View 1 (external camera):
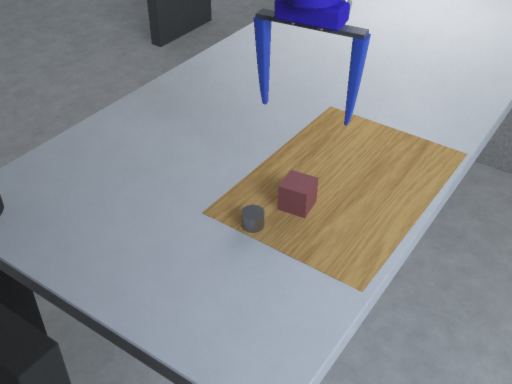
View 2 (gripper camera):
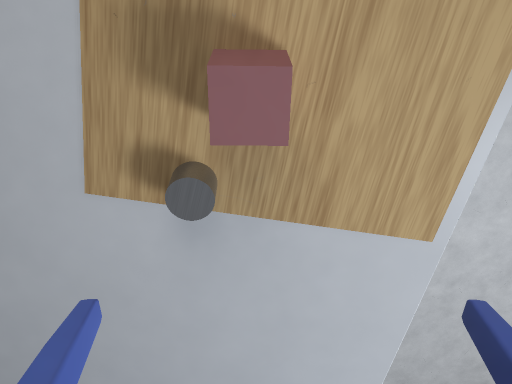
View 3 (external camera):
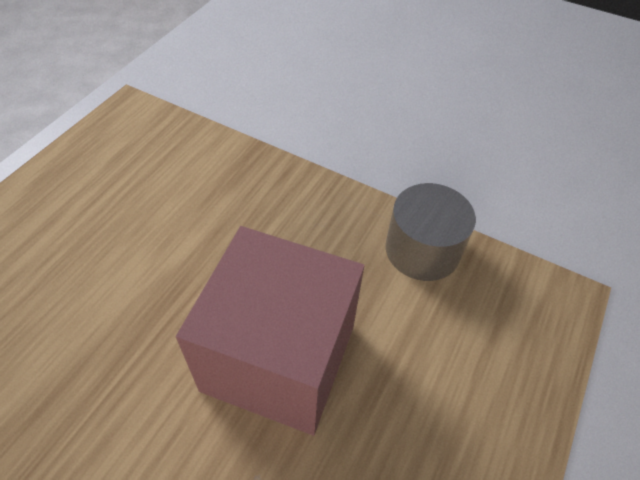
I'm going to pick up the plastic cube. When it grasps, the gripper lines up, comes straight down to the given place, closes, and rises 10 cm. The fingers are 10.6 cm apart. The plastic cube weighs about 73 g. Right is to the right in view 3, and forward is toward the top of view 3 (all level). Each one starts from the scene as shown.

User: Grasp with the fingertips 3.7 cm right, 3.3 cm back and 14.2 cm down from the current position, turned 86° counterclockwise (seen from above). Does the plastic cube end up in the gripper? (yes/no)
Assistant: no

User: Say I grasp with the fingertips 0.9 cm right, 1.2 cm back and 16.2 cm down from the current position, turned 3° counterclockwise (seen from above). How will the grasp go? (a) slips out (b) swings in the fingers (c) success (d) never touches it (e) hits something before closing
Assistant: c

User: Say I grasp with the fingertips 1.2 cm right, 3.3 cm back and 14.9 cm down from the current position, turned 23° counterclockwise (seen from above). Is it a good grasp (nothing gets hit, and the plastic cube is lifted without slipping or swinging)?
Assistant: Yes

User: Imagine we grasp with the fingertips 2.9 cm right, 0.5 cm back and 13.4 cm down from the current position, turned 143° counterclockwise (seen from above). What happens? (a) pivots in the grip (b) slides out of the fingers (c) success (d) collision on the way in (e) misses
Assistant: b

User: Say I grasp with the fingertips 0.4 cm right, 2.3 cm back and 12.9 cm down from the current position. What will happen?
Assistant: It's held firmly, and lifts cleanly.

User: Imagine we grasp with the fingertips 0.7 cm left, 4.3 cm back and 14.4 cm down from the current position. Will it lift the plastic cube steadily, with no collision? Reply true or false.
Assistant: true

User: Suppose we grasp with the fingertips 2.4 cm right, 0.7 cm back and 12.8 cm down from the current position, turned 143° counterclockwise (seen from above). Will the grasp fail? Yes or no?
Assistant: Yes

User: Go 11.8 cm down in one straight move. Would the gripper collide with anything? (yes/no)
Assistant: no

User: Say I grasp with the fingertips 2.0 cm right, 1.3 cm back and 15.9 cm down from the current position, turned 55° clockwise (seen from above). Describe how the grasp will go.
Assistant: A finger catches its edge, and pushes it aside.
